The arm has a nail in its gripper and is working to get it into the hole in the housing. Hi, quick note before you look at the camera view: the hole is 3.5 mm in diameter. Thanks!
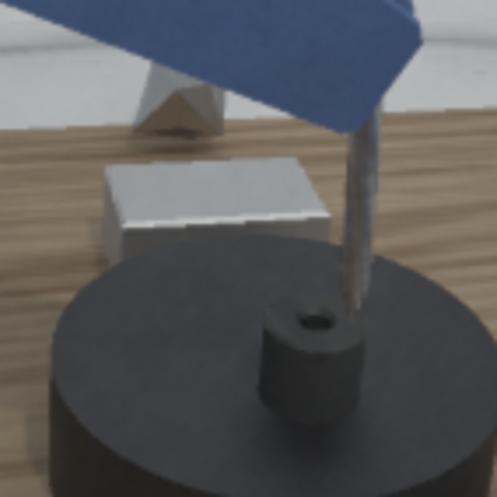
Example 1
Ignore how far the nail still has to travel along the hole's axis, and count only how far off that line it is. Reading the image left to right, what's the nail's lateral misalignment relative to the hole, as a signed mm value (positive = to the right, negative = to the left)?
+3.8 mm

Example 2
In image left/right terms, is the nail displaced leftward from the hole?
No

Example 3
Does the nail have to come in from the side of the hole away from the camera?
No

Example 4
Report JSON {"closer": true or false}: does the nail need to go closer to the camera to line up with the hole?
{"closer": false}

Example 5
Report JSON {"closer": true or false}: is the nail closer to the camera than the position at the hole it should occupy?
{"closer": true}

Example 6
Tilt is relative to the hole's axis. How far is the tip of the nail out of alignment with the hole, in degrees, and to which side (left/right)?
2.5 degrees, right

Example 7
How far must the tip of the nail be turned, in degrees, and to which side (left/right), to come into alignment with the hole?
2.5 degrees, left

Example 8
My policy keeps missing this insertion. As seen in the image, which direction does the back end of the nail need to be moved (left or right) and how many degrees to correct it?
Right, 2.5 degrees
